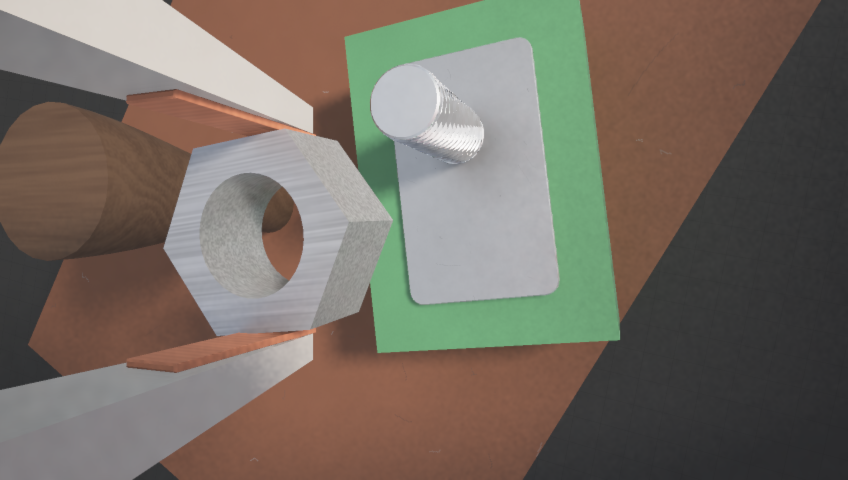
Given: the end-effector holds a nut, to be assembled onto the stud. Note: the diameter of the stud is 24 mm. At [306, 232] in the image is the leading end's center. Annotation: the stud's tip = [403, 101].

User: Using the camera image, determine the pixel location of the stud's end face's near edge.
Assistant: [435, 110]

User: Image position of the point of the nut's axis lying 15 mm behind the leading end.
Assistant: [266, 234]

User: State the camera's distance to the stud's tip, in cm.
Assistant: 17.5 cm

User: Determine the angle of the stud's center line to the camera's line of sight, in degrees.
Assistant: 25

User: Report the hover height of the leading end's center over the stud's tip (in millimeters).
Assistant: 45.7

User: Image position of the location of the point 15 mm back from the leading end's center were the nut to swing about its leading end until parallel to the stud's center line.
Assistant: [267, 231]

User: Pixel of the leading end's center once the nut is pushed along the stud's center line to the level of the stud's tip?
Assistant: [384, 234]

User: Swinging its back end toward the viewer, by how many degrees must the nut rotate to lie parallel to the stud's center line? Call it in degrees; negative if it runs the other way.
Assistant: 0

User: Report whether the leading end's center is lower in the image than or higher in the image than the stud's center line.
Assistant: Lower

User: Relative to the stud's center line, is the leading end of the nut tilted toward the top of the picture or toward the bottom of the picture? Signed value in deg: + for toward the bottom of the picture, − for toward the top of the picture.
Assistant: -3
